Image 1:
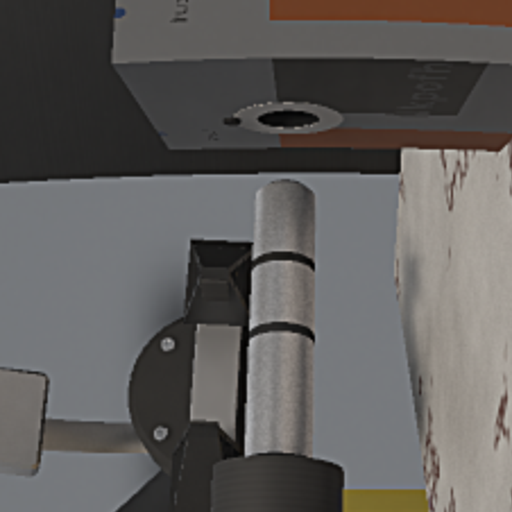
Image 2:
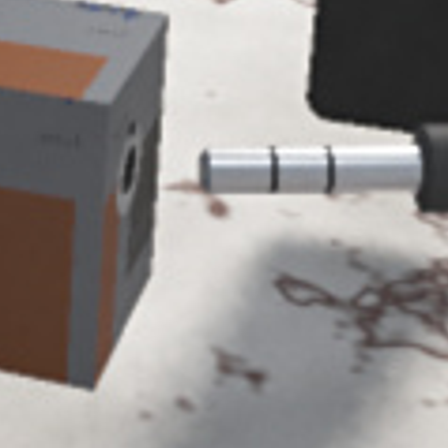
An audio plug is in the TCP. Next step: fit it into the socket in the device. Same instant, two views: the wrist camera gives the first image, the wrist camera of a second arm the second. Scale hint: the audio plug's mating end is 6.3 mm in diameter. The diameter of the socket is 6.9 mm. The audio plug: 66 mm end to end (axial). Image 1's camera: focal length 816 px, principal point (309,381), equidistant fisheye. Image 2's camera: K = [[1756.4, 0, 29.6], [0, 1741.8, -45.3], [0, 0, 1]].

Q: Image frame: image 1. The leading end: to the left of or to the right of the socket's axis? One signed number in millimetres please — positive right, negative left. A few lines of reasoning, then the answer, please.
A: Leading end at (285,190), socket at (288,119)
Gap along the axis ≈ 9.0 mm
Pushed straight in, it lands at (286,110)
Its miss has a component of 2.3 px left
Scale that way ≈ 9.14 px/mm
Offset = 2.3 / 9.14 = 0.3 mm
Answer: -0.3
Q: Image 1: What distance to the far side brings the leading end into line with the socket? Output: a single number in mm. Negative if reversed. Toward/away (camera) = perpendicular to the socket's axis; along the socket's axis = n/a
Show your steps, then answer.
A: Image 1: leading end at (285,190), socket at (288,119)
Image 2: leading end at (200,170), socket at (128,170)
Let g be the gap along the axis, d the offset away from image 1's camera, and s the offset to the right in image 1
s ≈ -0.3 mm
In image 1 it looks 7.6 mm out along the axis: 0.96 g + 0.29 d = 7.6
In image 2 it looks 9.3 mm out along the axis: 0.98 g - 0.18 d + 0.09 s = 9.3
Solving: g = 8.9 mm, d = -3.3 mm
Answer: 3.3
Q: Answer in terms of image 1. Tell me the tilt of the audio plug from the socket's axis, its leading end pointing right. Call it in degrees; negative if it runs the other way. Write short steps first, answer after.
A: Leading end at (285,190)
30 mm back along its center line: (278,470)
If it were straight, that would be at (285,474)
The difference has a component of 6.8 px left
At about 10.13 px/mm, that's 6.8 / 10.13 = 0.7 mm
Its back end leans asin(0.7 / 30) = 1° that way, so its leading end points right
Answer: 1
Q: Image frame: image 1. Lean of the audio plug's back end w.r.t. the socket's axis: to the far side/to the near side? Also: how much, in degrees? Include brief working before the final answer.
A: If it were straight, the audio plug would be seen about 78° from end-on
It's seen about 58° from end-on
Its back end leans 78 - 58 = 20° to the near side, so its leading end points to the far side
Answer: 20° to the near side
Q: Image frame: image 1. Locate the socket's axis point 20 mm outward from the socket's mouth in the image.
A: (287,296)
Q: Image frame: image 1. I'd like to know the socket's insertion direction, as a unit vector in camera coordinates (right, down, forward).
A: [0.00, -1.00, -0.03]
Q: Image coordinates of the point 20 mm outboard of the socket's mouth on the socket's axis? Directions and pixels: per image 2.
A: (277,196)
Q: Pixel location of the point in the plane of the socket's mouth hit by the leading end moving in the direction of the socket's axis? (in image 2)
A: (135,159)
